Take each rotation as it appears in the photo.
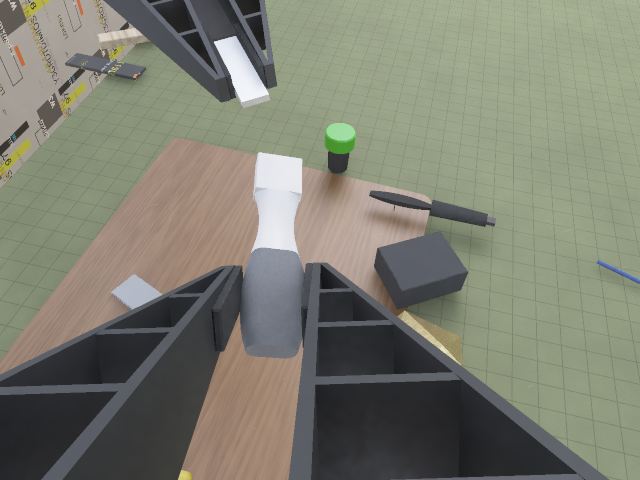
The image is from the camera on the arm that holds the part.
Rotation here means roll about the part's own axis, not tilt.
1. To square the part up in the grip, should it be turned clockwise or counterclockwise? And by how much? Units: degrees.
Counterclockwise, 14.9 degrees

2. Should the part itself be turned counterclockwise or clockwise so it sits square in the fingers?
Counterclockwise
